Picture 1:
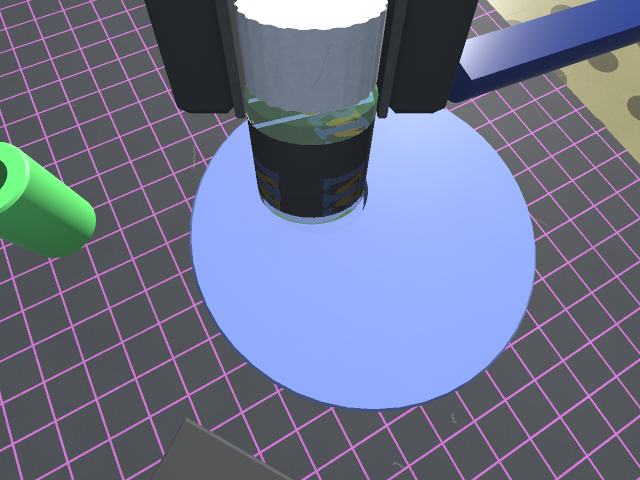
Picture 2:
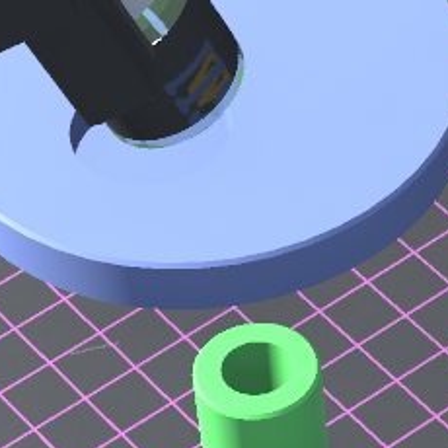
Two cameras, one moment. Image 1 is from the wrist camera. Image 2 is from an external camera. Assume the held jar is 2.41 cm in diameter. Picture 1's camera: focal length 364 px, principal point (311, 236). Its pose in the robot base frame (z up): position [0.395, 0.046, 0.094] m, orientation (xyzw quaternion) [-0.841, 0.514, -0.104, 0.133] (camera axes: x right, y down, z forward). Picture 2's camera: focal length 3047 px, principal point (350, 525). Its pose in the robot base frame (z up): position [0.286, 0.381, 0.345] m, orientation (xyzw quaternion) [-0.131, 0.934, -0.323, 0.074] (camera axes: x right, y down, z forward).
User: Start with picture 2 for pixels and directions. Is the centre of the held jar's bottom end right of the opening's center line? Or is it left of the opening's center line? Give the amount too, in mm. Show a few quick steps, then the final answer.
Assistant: Lower end at (179, 93), opening at (150, 127)
Gap along the axis ≈ 8.1 mm
Pushed straight in, it lands at (184, 131)
Its miss has a component of 33.1 px right
Scale that way ≈ 6.33 px/mm
Offset = 33.1 / 6.33 = 5.2 mm
So: 5.2 mm right
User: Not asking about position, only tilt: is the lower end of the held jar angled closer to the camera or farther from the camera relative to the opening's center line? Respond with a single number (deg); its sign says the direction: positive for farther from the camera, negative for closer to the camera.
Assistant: 3
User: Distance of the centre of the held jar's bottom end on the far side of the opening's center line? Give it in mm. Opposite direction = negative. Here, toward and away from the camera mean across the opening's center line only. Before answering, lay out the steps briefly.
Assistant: Picture 2: lower end at (179, 93), opening at (150, 127)
Picture 1: lower end at (311, 191), opening at (318, 187)
Let g be the gap along the axis, d the offset away from picture 2's camera, and s the offset to the right in picture 2
s ≈ 5.2 mm
In picture 2 it looks 4.5 mm out along the axis: 0.73 g + 0.69 d - 0.01 s = 4.5
In picture 1 it looks -1.5 mm across the axis (right is positive): 1.0 d + 0.08 s = -1.5
Solving: g = 8.0 mm, d = -1.9 mm
So: -1.9
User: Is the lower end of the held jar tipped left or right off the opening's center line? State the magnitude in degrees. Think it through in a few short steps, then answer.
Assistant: Lower end at (179, 93)
10 mm back along its center line: (151, 53)
If it were straight, that would be at (173, 45)
The difference has a component of 22.8 px left
At about 6.53 px/mm, that's 22.8 / 6.53 = 3.5 mm
Its top leans asin(3.5 / 10) = 20° that way, so its lower end points right
So: 20° right
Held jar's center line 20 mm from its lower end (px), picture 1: (311, 114)
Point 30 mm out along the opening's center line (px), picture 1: (327, 112)
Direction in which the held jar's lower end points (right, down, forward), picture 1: [0.00, 0.64, 0.77]
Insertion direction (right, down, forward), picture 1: [-0.04, 0.33, 0.94]
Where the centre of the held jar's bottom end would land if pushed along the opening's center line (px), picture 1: (310, 205)
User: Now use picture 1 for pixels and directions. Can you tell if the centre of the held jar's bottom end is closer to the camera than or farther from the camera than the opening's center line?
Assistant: Closer
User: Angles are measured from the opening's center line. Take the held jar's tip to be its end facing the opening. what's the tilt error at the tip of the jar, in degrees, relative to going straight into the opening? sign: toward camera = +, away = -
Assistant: +20°
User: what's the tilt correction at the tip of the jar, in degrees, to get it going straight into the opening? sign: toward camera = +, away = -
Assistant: -20°
